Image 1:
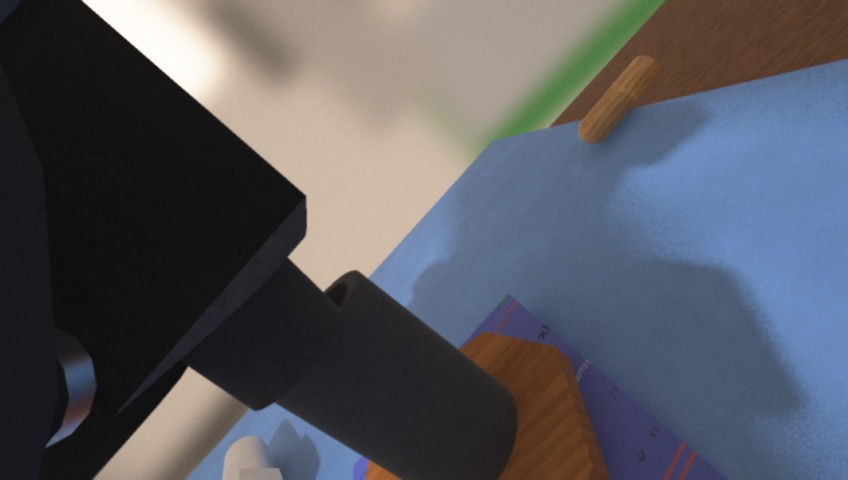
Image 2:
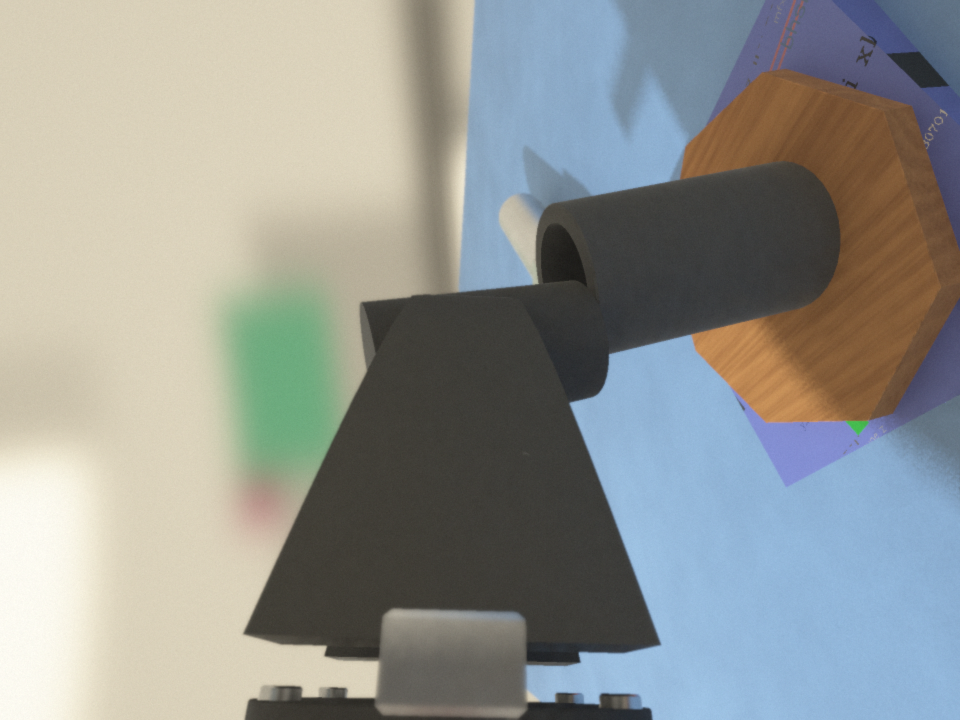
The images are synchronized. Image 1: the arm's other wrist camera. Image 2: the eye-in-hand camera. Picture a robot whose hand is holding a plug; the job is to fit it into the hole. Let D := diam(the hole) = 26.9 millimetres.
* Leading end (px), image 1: (297, 354)
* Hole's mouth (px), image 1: (310, 327)
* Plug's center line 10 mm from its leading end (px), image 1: (259, 323)
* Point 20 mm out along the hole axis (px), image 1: (238, 277)
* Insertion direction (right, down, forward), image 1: [0.72, 0.63, 0.30]
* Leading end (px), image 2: (578, 339)
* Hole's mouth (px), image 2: (562, 284)
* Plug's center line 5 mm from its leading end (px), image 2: (557, 343)
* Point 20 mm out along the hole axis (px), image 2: (476, 302)
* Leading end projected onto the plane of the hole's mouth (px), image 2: (585, 338)
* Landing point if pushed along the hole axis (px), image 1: (303, 358)
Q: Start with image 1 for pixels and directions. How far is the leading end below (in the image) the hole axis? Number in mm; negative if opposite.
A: 6.2
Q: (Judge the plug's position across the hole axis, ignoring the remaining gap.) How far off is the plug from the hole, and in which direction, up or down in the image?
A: 6.2 mm down
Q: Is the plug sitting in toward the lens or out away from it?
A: in
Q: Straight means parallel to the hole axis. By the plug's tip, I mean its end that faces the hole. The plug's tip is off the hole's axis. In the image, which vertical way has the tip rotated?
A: Down
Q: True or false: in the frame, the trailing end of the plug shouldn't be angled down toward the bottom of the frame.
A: False
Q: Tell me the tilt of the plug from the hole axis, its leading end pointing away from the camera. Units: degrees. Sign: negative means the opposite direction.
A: 2
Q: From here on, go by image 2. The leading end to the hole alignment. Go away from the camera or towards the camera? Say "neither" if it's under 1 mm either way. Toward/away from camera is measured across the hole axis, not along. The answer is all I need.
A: Away
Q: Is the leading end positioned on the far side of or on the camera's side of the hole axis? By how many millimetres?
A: Camera's side, 6.4 mm
